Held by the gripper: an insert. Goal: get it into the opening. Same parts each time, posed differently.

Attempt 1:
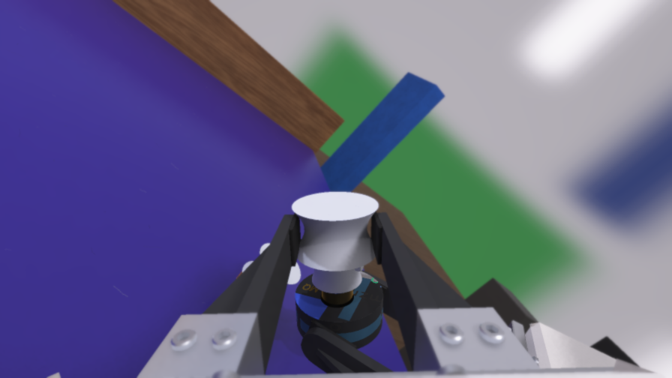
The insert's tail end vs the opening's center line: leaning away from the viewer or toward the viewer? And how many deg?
0.0 degrees
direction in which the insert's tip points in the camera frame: [0.02, 0.96, 0.28]
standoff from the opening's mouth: 1 mm

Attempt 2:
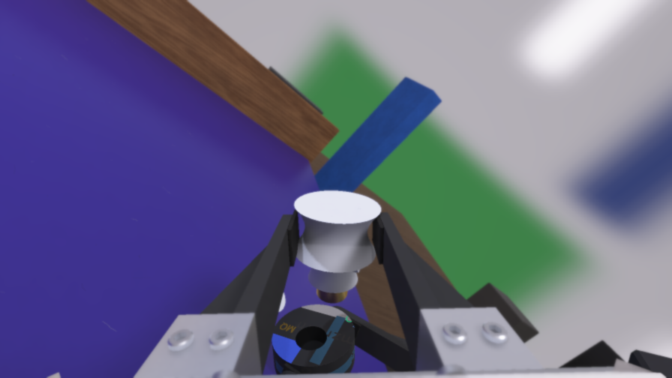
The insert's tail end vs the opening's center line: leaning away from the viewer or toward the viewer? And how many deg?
toward, 2.7 degrees
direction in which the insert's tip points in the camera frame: [-0.06, 0.95, 0.32]
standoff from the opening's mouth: 27 mm

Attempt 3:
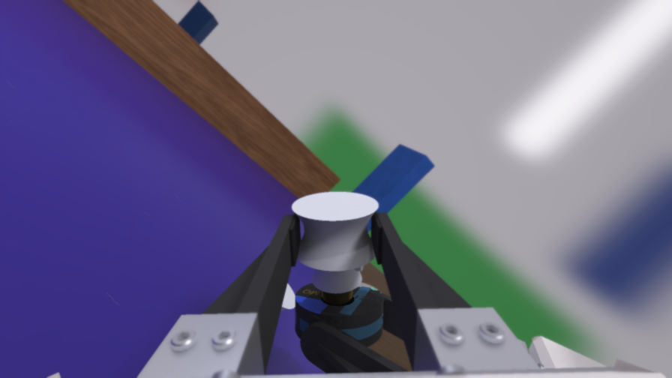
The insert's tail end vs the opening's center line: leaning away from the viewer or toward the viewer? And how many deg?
toward, 13.3 degrees
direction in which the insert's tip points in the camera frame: [0.02, 0.96, 0.28]
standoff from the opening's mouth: 2 mm

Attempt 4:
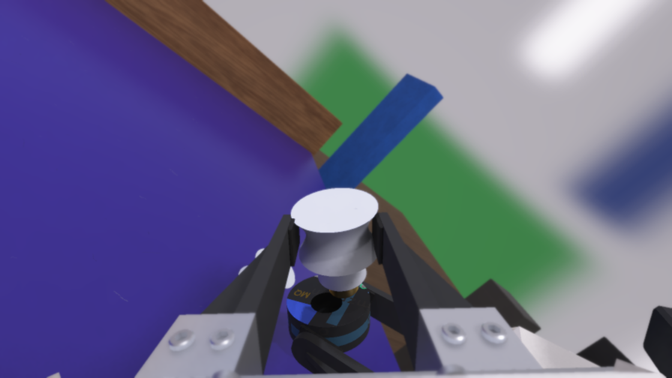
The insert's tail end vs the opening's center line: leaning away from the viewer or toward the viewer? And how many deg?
toward, 9.8 degrees
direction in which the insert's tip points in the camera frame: [0.10, 0.89, 0.44]
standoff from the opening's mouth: 9 mm

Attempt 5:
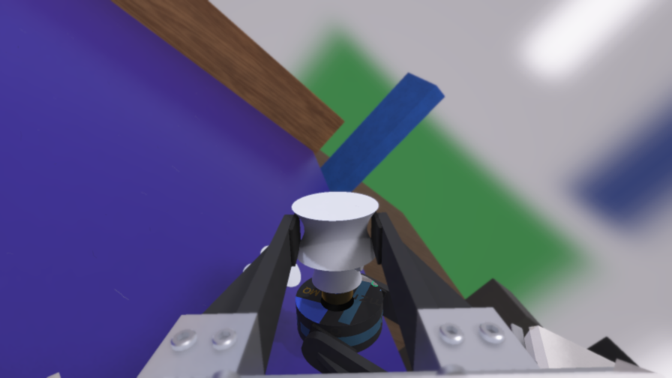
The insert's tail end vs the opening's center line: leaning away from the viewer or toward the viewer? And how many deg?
0.0 degrees
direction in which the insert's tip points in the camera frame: [0.02, 0.96, 0.28]
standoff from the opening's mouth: 3 mm

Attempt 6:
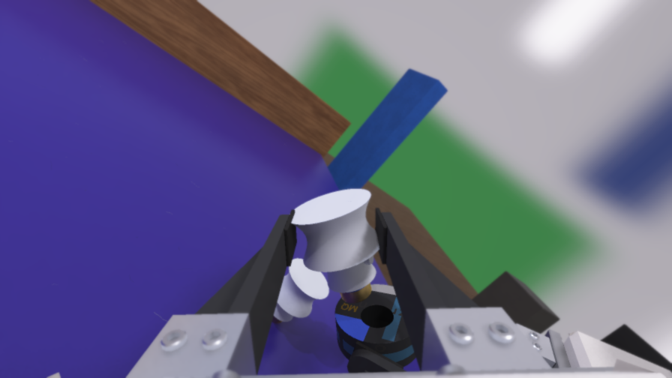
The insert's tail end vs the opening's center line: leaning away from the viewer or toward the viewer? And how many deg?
away, 0.6 degrees
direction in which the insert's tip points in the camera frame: [0.28, 0.93, 0.25]
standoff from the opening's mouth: 14 mm
